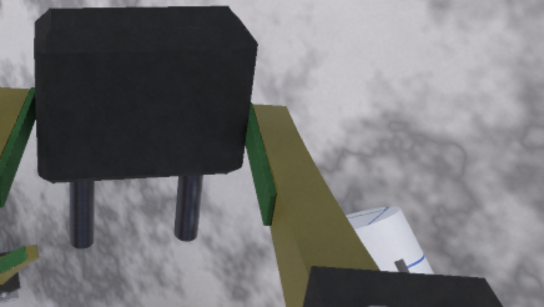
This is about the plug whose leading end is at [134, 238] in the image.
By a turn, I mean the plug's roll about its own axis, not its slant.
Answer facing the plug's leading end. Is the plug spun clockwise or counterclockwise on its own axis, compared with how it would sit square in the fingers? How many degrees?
Clockwise, 10.0°
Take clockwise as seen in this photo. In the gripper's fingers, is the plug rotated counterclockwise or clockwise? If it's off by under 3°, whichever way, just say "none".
Counterclockwise
